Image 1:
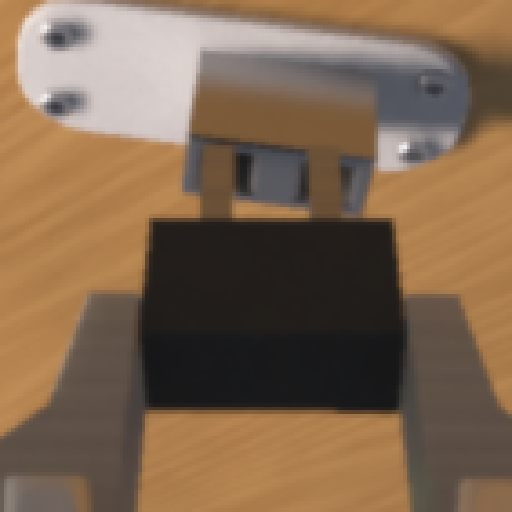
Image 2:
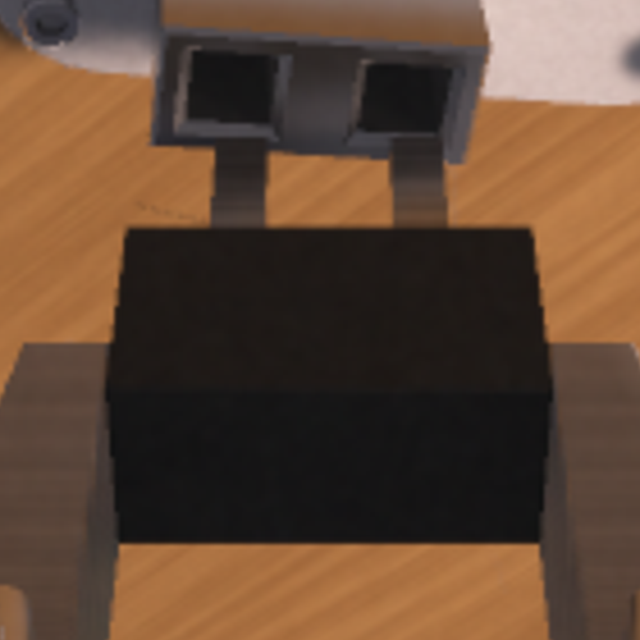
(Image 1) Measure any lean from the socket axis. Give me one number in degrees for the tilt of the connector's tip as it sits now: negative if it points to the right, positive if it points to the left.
+3°
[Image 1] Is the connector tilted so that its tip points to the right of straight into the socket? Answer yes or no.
no
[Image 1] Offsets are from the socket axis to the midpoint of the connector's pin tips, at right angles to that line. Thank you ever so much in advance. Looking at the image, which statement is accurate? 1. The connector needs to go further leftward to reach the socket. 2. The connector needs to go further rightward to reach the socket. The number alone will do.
2
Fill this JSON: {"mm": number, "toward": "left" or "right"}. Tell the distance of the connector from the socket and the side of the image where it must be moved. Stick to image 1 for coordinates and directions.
{"mm": 0.9, "toward": "right"}
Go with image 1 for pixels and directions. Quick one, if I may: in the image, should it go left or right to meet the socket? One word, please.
right
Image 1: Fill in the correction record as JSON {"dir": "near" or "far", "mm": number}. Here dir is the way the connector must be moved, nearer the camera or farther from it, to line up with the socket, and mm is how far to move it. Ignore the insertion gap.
{"dir": "far", "mm": 4.5}
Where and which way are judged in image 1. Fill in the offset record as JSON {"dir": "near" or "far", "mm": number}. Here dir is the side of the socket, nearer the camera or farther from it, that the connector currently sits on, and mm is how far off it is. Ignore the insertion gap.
{"dir": "near", "mm": 4.5}
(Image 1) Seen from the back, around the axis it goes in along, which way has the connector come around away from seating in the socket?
Counterclockwise
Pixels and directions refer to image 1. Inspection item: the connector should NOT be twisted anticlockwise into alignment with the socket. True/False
True
